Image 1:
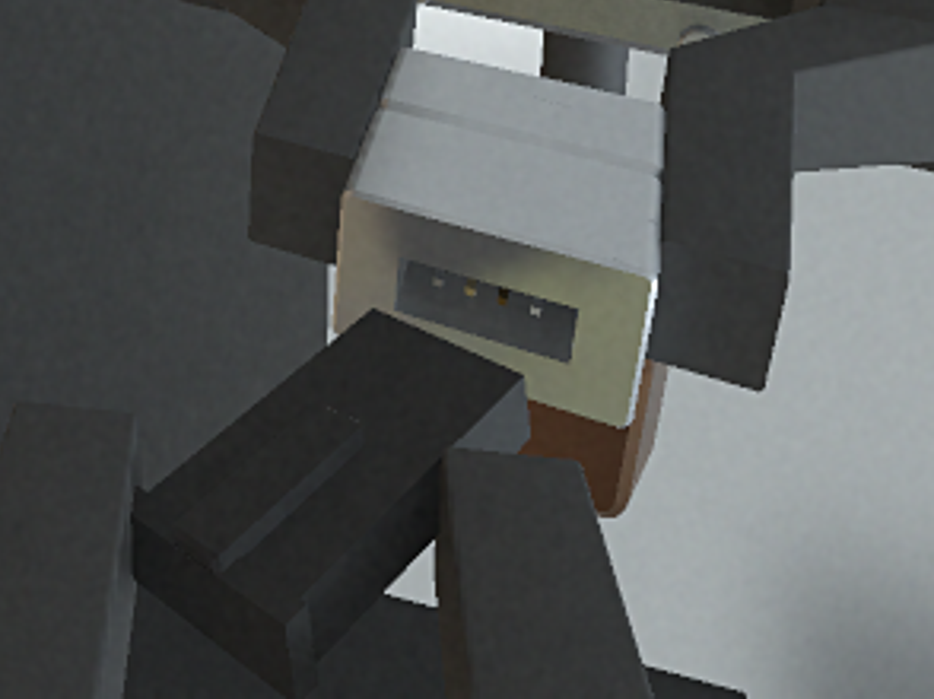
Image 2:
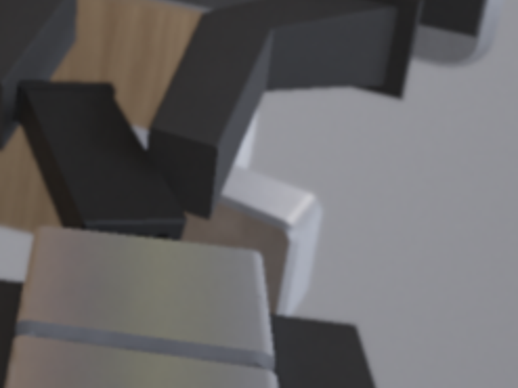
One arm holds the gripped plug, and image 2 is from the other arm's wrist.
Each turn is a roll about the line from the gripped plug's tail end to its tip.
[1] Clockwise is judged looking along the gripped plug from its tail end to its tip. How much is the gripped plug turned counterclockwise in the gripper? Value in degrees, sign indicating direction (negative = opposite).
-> 10
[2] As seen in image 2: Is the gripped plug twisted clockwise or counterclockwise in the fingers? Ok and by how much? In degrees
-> Clockwise, 10 degrees
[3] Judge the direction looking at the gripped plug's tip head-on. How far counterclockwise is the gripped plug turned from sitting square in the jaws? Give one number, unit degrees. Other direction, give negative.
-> -10
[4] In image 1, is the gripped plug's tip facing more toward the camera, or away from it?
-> Away
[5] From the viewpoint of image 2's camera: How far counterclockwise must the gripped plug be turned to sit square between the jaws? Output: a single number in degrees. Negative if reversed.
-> 10
